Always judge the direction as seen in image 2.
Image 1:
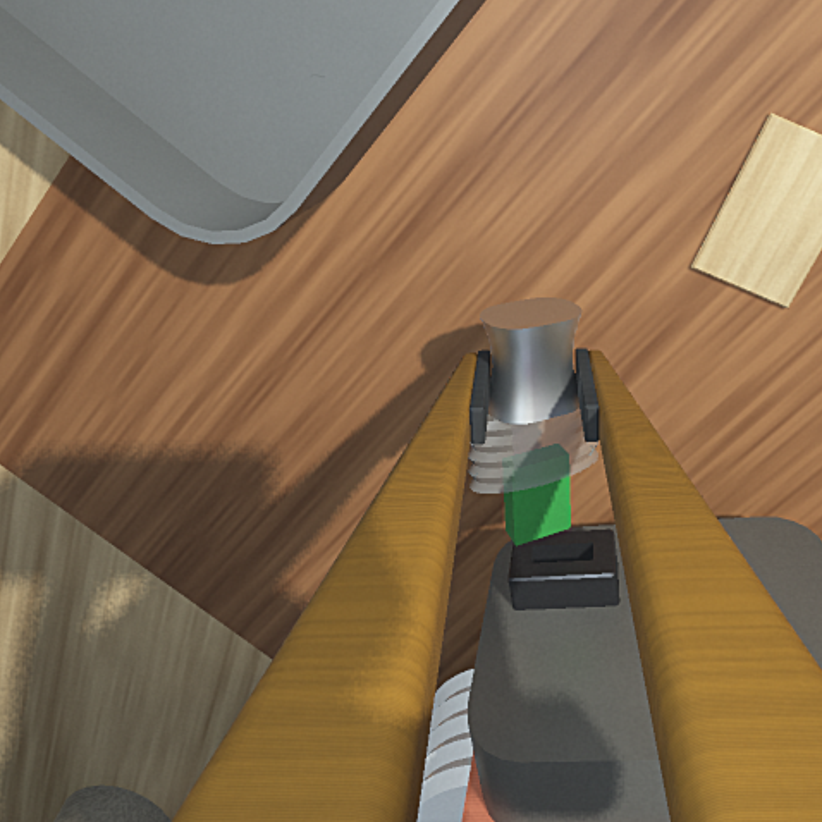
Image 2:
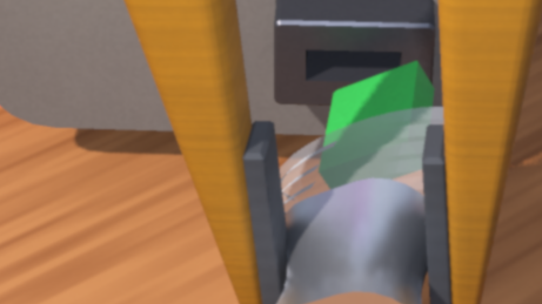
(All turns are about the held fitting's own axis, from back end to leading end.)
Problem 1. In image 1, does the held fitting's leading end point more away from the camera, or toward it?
Away

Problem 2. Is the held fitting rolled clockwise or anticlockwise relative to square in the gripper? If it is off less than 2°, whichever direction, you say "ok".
Anticlockwise

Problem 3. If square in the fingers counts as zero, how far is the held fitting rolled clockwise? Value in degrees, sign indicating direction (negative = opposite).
-24
